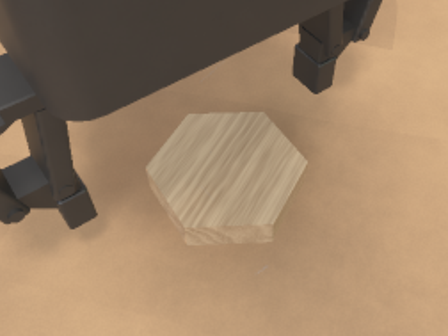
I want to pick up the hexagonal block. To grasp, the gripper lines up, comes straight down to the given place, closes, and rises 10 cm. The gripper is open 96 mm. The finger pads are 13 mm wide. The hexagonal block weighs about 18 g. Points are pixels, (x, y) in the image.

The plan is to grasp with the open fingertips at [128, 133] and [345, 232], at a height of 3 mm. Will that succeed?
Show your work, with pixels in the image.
Way in: clear.
The fingers overlap it by 9 mm from their tips.
Width at the pads: 52 mm
Once gripped, the pads press on it head-on.
Weight: about 18 g
Center of mass: [227, 174], 1 mm horizontally from the middle of where it's gripped
The pads can hold that.
Answer: Yes.
